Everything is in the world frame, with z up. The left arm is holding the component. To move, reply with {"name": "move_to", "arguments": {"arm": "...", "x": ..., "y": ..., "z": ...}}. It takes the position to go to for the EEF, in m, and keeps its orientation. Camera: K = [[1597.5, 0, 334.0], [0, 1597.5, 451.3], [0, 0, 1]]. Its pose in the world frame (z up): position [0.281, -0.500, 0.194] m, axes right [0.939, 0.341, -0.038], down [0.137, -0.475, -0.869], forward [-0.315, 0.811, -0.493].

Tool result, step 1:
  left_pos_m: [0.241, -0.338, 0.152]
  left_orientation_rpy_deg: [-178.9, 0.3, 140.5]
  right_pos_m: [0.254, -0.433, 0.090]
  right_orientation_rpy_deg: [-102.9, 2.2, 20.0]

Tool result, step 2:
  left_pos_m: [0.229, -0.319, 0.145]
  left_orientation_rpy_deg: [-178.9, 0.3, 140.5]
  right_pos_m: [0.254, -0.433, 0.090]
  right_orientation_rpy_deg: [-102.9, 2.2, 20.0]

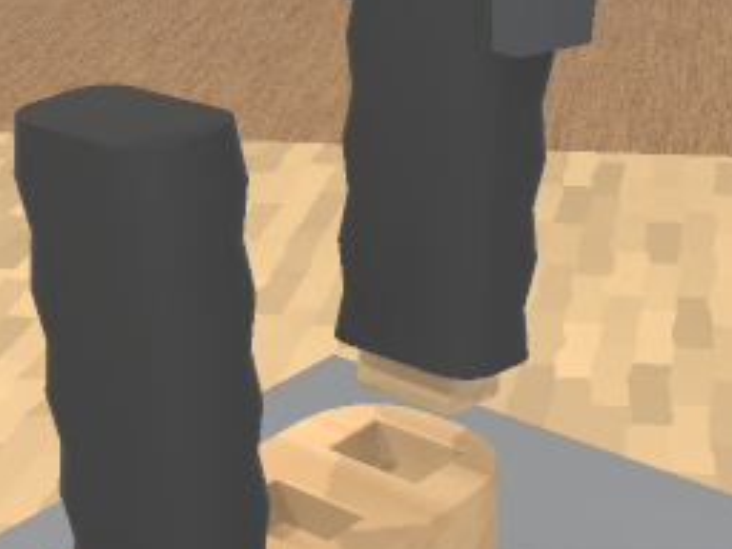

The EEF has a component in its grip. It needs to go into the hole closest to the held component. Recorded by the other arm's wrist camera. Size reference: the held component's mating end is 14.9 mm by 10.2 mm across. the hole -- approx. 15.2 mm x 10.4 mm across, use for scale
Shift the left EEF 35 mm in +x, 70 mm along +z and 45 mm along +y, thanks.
{"name": "move_to", "arguments": {"arm": "left", "x": 0.264, "y": -0.274, "z": 0.215}}

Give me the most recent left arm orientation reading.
[-178.9, 0.3, 140.5]

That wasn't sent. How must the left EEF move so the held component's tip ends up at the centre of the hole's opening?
{"name": "move_to", "arguments": {"arm": "left", "x": 0.224, "y": -0.317, "z": 0.135}}
